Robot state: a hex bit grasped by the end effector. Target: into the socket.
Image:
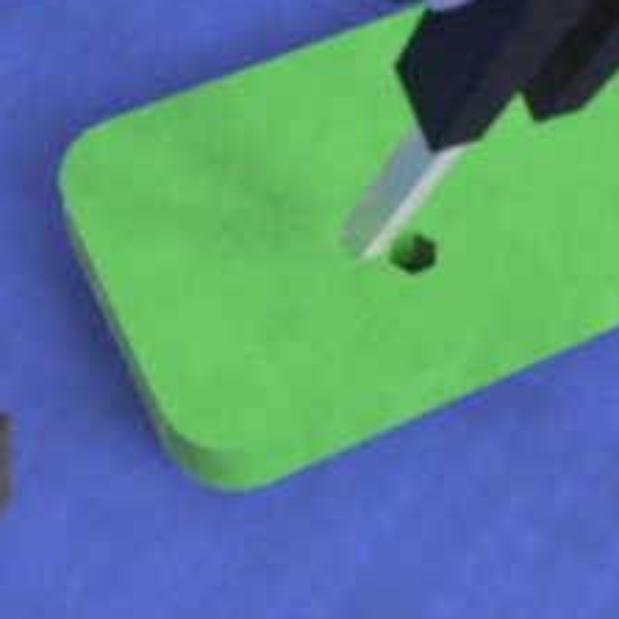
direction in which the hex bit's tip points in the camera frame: [-0.28, 0.50, 0.82]
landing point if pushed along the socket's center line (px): [359, 275]
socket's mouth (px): [413, 252]
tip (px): [360, 238]

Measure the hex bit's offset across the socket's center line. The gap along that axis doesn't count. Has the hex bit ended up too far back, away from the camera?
No

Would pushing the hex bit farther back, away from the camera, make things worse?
No

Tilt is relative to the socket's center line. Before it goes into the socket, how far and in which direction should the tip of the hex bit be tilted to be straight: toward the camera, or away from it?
11° toward the camera

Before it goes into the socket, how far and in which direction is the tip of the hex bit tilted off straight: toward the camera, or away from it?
11° away from the camera
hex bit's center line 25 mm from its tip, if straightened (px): [364, 100]

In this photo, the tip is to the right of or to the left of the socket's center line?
left

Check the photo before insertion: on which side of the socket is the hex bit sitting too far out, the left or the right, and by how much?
The left, 6.0 mm
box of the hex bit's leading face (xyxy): [339, 217, 382, 260]

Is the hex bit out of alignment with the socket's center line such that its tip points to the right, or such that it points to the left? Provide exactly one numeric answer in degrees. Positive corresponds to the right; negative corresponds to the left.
-15

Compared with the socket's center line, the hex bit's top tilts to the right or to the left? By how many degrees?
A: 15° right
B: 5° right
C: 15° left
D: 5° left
A
